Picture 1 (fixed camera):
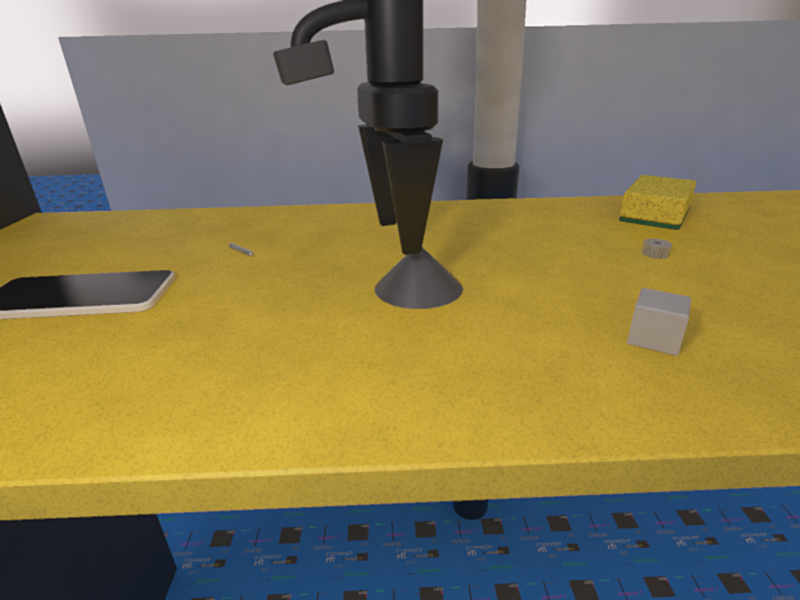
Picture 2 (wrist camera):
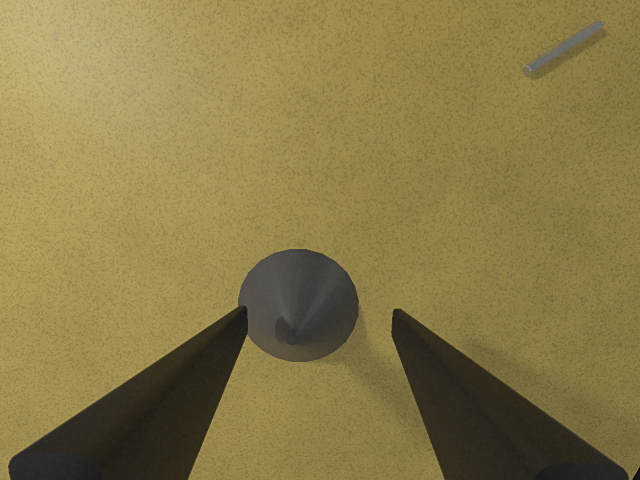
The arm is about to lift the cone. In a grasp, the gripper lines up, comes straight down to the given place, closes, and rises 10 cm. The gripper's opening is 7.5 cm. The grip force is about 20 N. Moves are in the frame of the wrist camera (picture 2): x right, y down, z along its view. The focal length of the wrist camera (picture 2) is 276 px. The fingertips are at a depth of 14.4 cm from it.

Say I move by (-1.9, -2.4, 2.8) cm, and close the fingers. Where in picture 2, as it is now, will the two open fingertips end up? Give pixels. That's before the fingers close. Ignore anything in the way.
(229, 267) and (349, 269)

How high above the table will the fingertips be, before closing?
1.4 cm

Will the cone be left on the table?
Yes

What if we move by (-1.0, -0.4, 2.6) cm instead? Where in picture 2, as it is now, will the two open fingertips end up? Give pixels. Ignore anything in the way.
(242, 301) and (364, 303)

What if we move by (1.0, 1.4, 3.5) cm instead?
(277, 325) and (392, 327)

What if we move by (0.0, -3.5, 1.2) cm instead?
(253, 251) and (386, 253)

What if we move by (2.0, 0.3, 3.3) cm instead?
(293, 309) and (410, 311)
